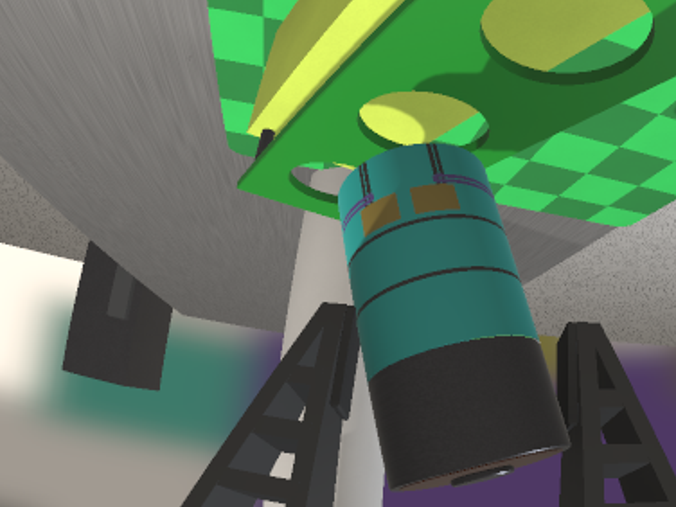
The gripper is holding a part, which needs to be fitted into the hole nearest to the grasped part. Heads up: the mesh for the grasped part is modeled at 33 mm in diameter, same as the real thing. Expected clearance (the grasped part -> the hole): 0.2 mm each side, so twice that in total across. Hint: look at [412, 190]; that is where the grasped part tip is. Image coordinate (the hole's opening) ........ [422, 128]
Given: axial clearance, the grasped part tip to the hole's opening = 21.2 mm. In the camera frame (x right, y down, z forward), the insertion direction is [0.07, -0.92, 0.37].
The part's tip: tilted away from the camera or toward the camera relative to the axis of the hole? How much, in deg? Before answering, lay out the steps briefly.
If it were straight, the part would be seen about 67° from end-on
It's seen about 56° from end-on
Its back end leans 67 - 56 = 11° toward the camera, so its tip points away from the camera
Final answer: Away, 11°

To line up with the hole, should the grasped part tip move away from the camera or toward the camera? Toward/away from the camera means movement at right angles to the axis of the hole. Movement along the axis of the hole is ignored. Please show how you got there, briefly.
Tip at [412, 190], hole at [422, 128]
Gap along the axis ≈ 21.2 mm
Pushed straight in, it lands at [422, 108]
Its miss has a component of 19.8 px toward the camera
Scale that way ≈ 2.09 px/mm
Offset = 19.8 / 2.09 = 9.5 mm
Final answer: Away

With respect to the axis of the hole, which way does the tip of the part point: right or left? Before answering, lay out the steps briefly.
Tip at [412, 190]
50 mm back along its center line: [466, 415]
If it were straight, that would be at [387, 424]
The difference has a component of 74.8 px right
At about 5.3 px/mm, that's 74.8 / 5.3 = 14.1 mm
Its back end leans asin(14.1 / 50) = 16° that way, so its tip points left
Final answer: Left
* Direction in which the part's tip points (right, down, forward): [-0.24, -0.83, 0.51]
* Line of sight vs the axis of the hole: 60°
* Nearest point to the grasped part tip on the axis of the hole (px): [413, 206]
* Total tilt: 20°
